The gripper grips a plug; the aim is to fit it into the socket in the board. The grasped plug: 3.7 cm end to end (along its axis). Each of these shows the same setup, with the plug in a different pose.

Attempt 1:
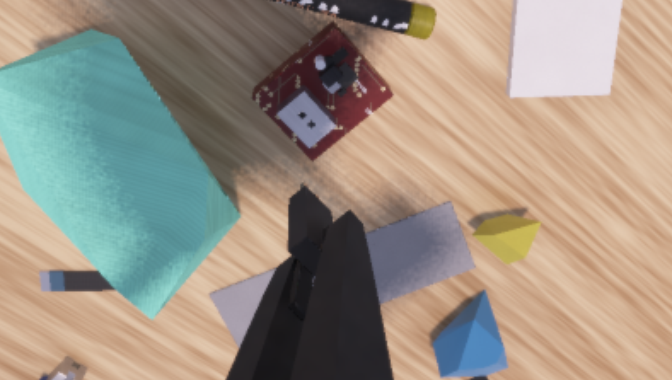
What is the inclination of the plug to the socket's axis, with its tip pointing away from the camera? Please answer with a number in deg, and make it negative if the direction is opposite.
0
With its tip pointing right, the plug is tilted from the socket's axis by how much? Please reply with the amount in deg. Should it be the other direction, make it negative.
0
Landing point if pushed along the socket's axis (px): [306, 120]

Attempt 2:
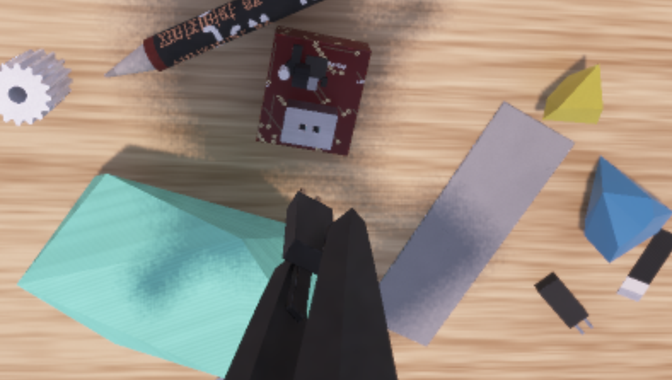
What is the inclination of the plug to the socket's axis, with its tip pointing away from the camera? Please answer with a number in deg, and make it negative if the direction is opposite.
2
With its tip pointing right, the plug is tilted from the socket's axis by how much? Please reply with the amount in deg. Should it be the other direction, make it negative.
1
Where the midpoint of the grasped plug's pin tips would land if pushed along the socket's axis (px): [308, 131]

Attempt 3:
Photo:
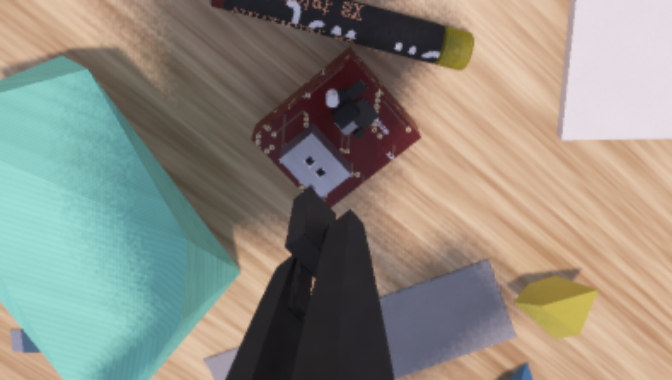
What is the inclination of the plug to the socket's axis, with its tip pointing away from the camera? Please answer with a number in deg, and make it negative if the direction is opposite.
1
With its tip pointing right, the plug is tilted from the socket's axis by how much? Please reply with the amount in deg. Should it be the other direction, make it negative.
1
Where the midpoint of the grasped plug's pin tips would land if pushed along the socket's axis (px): [317, 170]

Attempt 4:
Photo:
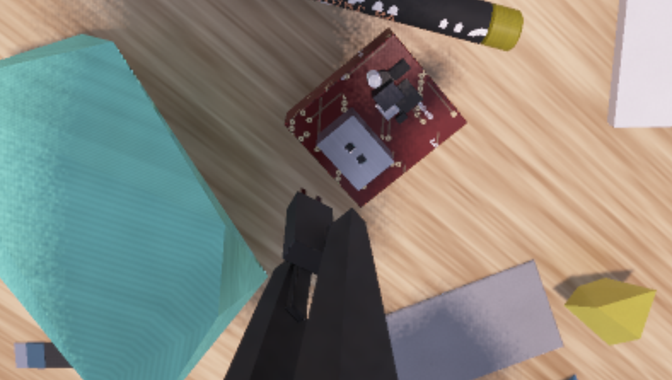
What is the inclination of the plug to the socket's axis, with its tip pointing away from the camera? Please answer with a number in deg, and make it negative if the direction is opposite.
-2
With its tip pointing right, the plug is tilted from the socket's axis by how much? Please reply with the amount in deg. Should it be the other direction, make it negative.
-1
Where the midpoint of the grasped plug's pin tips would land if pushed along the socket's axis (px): [310, 192]

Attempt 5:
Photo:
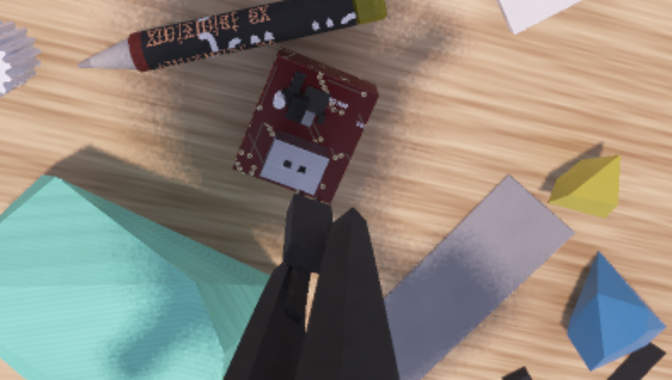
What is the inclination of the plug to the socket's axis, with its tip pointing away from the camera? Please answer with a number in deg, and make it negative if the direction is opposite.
0
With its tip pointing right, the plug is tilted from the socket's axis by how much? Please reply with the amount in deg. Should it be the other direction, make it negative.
0
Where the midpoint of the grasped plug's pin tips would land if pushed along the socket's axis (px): [310, 165]

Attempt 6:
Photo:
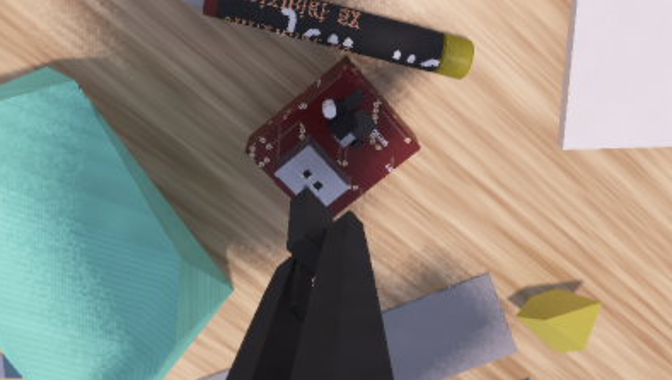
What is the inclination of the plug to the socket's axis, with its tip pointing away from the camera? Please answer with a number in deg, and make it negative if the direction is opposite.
0
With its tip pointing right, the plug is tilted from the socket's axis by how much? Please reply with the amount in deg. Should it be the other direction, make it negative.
0
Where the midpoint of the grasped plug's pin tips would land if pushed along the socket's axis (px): [312, 180]

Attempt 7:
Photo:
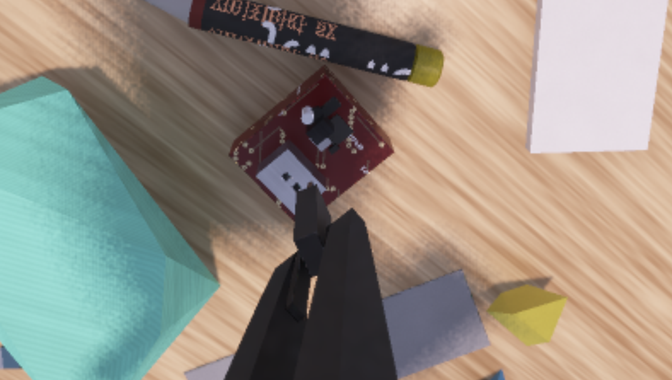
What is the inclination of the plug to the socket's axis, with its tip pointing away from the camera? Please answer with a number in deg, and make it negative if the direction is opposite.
0
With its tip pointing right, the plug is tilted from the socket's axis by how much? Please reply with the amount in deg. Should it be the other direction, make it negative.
0
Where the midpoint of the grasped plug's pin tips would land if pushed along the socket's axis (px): [314, 163]

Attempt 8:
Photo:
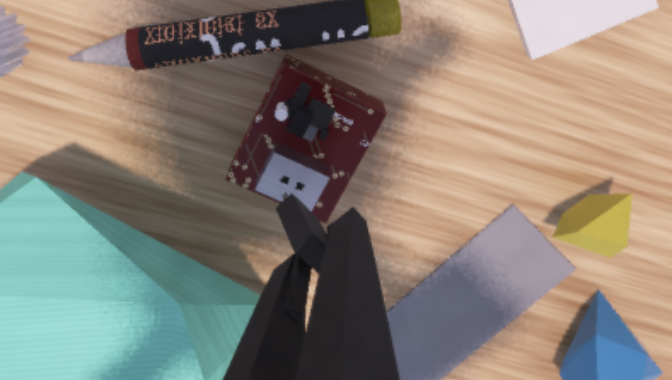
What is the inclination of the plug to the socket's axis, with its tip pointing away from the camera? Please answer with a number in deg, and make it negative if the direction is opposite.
5
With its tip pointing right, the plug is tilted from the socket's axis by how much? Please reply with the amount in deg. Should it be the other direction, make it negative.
-12
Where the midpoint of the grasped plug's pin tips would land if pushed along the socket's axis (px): [292, 184]
